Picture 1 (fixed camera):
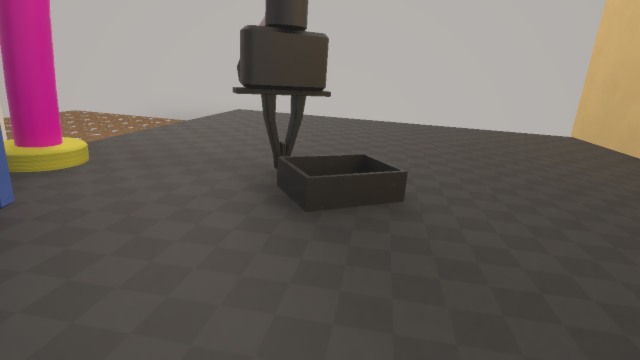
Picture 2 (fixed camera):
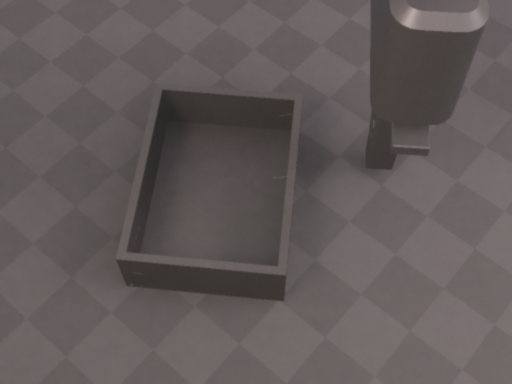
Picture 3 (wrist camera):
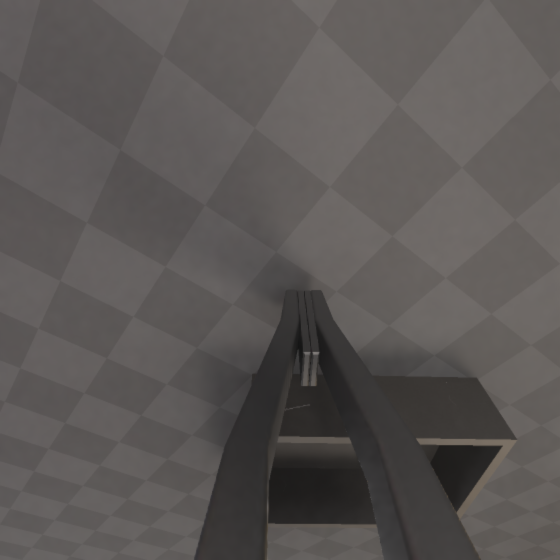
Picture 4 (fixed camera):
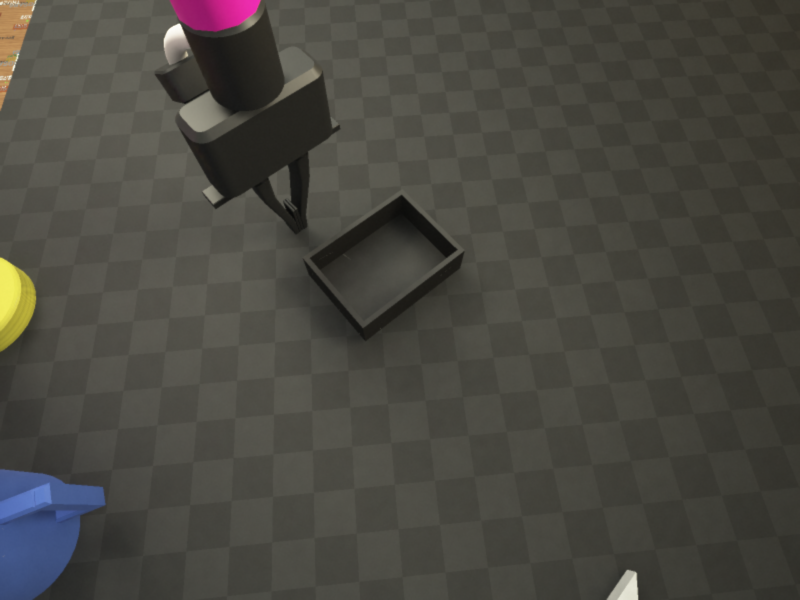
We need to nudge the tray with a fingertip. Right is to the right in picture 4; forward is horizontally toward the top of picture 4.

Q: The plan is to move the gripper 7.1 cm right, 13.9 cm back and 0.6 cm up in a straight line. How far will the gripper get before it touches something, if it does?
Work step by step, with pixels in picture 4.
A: Path of the gripper's tip: [297, 225] to [374, 378]
Height above the table: 0.6 cm to 1.2 cm
After 3.7 cm, a finger hits the tray at [304, 256].
Answer: About 3.7 cm
